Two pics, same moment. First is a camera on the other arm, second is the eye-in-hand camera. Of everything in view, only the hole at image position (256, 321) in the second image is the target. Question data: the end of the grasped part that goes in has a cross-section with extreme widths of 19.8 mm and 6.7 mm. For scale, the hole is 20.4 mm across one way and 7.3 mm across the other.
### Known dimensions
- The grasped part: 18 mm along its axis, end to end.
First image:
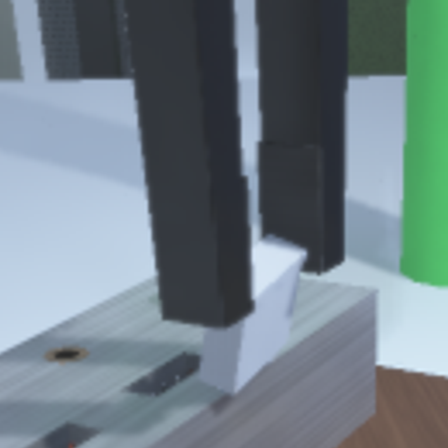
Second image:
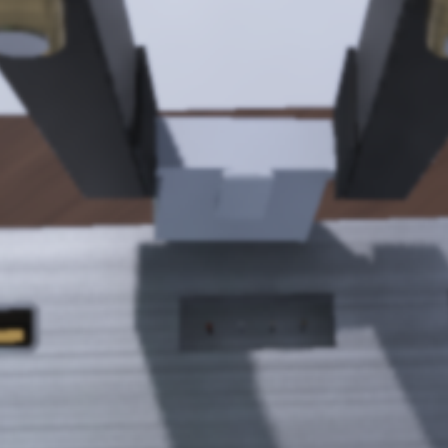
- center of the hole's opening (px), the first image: (170, 373)
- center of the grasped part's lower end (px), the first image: (244, 361)
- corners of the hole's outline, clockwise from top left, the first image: (120, 390), (183, 351), (218, 357), (156, 397)
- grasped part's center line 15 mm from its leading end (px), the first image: (256, 283)
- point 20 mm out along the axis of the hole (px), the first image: (160, 256)
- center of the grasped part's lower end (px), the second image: (228, 219)
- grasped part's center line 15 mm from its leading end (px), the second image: (243, 155)
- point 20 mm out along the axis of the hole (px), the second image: (259, 291)
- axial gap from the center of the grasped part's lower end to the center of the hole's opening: 3 mm
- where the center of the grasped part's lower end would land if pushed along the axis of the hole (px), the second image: (229, 225)
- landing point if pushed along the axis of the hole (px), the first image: (244, 378)

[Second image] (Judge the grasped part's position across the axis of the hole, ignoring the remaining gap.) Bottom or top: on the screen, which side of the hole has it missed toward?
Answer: top

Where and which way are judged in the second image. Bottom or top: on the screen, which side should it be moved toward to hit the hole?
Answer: bottom

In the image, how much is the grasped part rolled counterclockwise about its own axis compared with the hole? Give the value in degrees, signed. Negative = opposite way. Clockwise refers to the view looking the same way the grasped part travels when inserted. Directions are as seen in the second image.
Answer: 1

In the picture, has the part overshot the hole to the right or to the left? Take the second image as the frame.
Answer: It has overshot to the left.

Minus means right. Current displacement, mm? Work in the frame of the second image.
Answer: 4 mm

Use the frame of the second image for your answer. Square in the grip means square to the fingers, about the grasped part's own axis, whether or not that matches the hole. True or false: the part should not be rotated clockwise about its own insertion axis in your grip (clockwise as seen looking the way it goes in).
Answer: False

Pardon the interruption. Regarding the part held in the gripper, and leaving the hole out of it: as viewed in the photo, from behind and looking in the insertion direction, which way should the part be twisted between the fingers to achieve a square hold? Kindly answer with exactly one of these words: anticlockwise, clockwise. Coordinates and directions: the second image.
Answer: clockwise

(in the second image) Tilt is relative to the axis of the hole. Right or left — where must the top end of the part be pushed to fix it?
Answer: It must be pushed to the left.

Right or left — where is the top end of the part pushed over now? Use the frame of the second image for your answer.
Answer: It is pushed over to the right.

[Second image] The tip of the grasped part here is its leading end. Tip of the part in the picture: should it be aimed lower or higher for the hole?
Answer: higher
